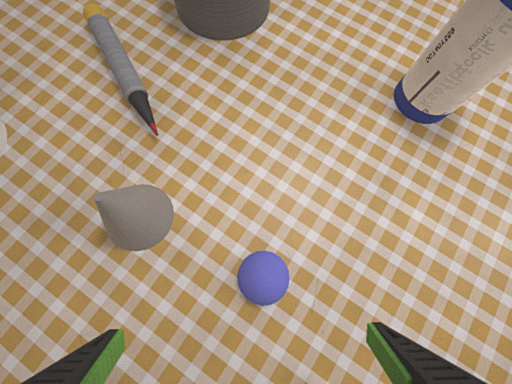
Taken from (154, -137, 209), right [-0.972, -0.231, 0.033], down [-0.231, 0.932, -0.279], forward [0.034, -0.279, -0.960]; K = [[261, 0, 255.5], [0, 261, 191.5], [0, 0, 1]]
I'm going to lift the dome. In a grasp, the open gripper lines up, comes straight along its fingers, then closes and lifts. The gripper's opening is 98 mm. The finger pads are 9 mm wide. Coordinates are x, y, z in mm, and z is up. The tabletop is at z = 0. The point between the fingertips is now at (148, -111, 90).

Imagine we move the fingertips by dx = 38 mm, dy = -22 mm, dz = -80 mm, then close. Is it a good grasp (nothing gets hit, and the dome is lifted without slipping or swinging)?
No

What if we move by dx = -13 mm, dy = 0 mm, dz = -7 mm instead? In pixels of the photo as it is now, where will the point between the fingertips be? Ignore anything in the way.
(276, 338)

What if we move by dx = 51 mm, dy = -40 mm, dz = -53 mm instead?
(185, 229)

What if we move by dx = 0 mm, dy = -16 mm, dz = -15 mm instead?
(255, 291)

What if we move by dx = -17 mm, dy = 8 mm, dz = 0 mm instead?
(284, 367)
